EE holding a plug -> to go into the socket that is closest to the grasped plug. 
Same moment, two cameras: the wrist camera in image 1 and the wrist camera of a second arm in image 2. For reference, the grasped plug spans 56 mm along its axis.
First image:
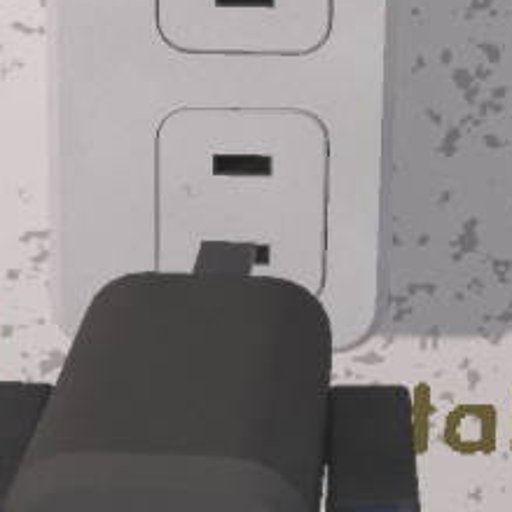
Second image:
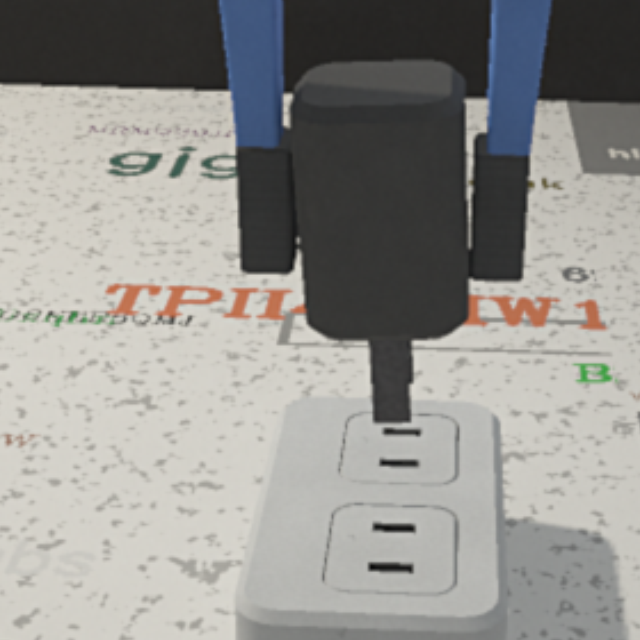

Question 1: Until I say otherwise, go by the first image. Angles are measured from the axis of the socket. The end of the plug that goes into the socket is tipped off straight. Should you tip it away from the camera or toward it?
away

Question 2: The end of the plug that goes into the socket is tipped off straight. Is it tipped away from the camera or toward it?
toward

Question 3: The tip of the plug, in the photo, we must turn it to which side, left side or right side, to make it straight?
left

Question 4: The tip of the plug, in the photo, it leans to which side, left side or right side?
right

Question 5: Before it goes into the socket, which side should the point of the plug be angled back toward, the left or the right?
It should be angled back toward the left.
